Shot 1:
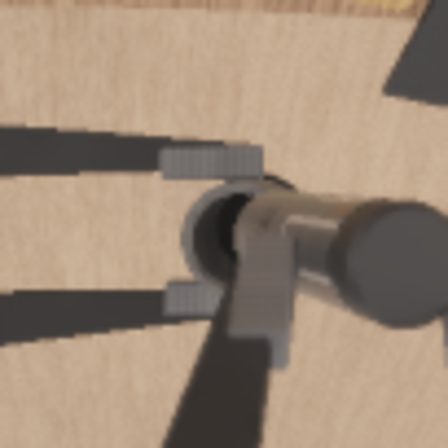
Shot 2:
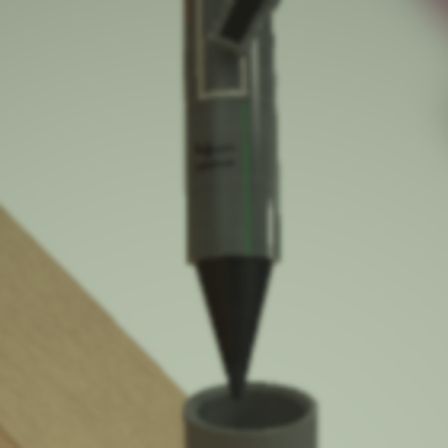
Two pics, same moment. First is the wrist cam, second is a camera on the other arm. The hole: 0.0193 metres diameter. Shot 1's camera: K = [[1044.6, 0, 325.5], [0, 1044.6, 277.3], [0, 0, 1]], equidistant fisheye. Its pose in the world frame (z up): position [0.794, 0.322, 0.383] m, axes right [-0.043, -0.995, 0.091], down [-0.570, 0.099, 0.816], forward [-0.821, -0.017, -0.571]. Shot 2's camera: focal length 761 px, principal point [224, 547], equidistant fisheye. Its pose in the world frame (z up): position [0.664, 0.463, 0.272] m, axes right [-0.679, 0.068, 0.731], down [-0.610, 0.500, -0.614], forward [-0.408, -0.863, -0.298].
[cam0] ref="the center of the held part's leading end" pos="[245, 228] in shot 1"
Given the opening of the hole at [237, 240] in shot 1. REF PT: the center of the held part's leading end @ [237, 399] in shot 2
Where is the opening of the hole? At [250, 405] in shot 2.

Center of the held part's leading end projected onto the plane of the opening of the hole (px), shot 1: [246, 228]
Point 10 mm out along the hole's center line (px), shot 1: [231, 244]
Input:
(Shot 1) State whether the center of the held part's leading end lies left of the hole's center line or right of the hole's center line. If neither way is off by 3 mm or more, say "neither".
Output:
neither
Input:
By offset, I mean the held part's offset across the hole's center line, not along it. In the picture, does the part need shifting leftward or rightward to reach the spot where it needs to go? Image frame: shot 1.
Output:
It needs shifting leftward.
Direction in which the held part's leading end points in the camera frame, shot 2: [0.02, 0.97, 0.23]
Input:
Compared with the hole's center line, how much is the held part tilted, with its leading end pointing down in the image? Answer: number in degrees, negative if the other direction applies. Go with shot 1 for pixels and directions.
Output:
0
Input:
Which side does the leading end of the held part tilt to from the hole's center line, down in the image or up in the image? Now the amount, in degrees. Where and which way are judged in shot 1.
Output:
0 degrees
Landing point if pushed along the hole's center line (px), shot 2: [237, 401]
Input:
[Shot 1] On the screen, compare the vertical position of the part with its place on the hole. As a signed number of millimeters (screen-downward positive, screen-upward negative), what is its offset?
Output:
-2.4 mm
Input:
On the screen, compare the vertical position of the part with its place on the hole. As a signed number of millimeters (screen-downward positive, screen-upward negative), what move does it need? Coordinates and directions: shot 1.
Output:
+2.4 mm
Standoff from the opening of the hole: 0.4 mm
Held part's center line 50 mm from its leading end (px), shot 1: [322, 246]
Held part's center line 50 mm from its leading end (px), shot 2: [230, 129]
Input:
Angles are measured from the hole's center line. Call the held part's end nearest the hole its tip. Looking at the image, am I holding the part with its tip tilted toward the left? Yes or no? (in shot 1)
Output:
Yes
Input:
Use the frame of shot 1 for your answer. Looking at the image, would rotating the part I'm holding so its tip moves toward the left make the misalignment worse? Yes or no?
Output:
Yes
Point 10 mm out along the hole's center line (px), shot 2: [250, 351]
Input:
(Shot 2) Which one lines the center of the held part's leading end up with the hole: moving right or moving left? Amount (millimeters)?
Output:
Right, 2.4 mm
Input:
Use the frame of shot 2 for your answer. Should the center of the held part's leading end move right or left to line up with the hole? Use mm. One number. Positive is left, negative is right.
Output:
-2.4
